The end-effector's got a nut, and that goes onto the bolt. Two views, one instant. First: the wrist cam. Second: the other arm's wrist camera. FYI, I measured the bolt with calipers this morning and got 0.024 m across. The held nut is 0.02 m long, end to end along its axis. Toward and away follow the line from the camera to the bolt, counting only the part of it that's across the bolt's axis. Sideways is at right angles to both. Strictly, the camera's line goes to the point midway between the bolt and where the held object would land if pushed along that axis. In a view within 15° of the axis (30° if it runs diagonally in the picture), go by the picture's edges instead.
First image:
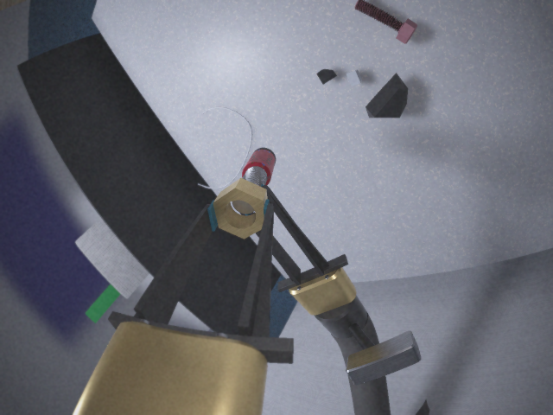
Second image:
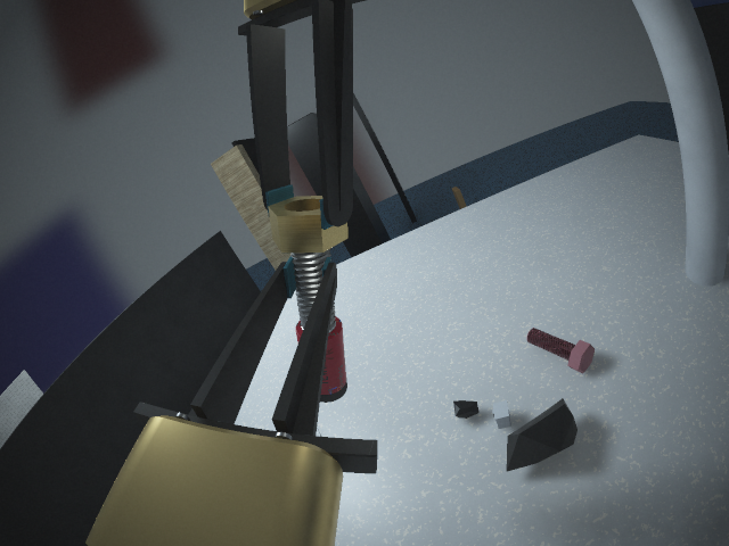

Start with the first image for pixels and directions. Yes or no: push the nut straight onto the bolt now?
Yes. It's lined up and straight, so guide it straight on.
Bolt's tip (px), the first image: x=244, y=202
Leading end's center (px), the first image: x=244, y=202
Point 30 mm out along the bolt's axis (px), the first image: x=237, y=221
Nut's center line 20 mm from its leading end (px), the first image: x=239, y=214
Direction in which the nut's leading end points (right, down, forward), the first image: [0.08, -0.47, 0.88]
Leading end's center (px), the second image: x=309, y=238
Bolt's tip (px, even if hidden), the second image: x=309, y=239
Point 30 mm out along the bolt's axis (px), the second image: x=304, y=188
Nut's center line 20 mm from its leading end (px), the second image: x=306, y=205
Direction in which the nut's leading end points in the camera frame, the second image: [0.02, 0.88, 0.47]
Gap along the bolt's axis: 0.6 mm
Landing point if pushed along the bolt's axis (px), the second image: x=309, y=239
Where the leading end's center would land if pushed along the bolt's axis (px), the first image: x=245, y=202
